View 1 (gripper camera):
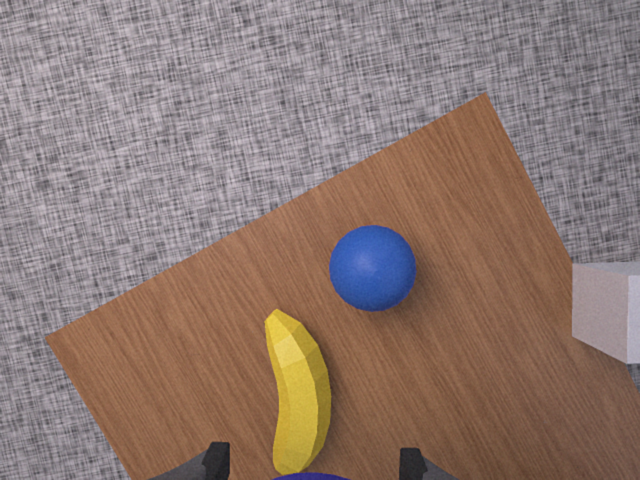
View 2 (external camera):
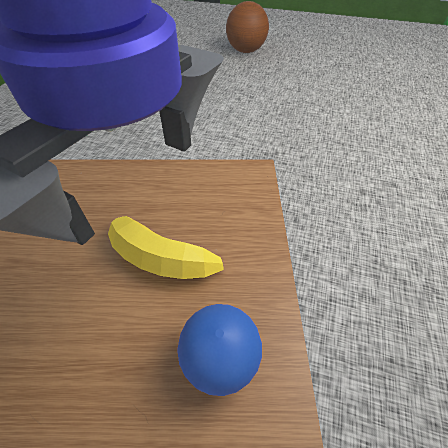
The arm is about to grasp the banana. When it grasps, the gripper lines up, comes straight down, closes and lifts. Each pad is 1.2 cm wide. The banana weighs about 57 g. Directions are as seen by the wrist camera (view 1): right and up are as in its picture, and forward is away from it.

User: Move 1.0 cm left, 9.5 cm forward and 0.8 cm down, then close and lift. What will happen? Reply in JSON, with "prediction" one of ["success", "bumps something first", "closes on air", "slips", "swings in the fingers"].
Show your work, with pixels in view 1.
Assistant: Open fingertips: (246, 393) and (354, 396)
Their height above the table: 0.9 cm
Way in: clear.
The fingers overlap it by 2.0 cm from their tips.
Width at the pads: 3.3 cm
Once gripped, the pads press on it about 5° from head-on.
Weight: about 57 g
Center of mass: (298, 396), 0.4 cm horizontally from the middle of where it's gripped
The pads can hold that.
Answer: {"prediction": "success"}

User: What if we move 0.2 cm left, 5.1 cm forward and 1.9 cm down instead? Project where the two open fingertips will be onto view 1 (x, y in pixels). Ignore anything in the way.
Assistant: (247, 443) and (377, 447)

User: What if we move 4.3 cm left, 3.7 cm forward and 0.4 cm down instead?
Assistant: (162, 427) and (301, 431)
